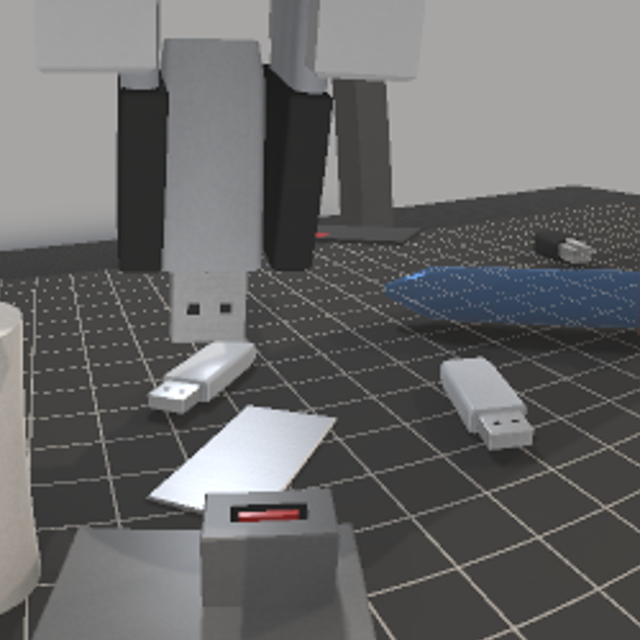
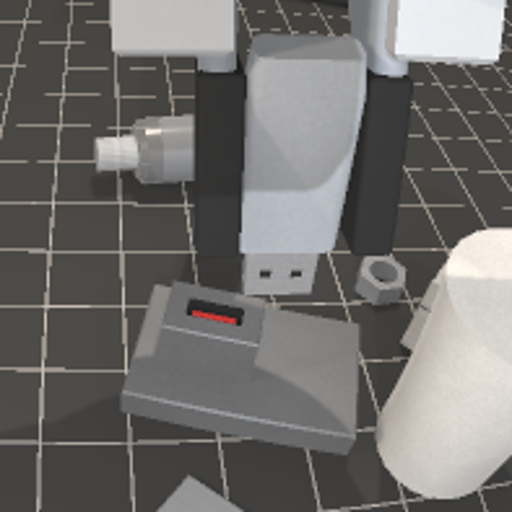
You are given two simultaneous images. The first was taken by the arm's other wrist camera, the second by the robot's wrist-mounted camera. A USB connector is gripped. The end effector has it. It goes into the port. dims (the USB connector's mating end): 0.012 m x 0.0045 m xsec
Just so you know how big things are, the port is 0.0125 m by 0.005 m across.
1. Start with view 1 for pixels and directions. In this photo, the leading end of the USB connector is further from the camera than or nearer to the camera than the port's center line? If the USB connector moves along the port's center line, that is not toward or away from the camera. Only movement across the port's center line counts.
Further

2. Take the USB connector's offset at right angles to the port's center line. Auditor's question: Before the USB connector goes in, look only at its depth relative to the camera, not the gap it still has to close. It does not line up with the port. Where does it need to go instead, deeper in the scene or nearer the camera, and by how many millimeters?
Nearer the camera, 13.4 mm

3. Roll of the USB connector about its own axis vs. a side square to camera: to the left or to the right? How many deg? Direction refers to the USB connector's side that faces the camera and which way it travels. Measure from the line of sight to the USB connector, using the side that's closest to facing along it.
Right, 9°

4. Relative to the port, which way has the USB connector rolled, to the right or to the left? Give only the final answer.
Right

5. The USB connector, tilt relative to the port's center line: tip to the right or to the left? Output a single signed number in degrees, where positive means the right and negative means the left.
-5

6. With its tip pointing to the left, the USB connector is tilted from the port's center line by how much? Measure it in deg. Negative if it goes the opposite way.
5

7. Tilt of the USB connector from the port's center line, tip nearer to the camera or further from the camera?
Nearer
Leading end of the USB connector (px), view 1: (206, 338)
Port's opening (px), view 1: (269, 512)
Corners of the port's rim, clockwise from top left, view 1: (230, 505), (306, 502), (309, 519), (229, 522)
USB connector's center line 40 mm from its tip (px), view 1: (210, 93)
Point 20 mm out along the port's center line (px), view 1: (269, 402)
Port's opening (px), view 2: (215, 311)
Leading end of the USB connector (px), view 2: (276, 285)
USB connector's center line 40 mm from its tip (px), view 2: (302, 98)
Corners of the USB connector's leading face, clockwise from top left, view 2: (241, 276), (307, 275), (310, 294), (243, 295)
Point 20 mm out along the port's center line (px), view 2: (228, 248)
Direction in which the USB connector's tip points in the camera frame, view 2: [0.00, 0.75, 0.66]
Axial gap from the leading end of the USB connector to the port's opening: 26.0 mm
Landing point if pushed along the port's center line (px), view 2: (251, 368)
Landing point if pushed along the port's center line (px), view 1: (212, 473)

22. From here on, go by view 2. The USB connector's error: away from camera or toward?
Toward the camera.

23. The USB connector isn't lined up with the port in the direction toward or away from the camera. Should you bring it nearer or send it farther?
Farther
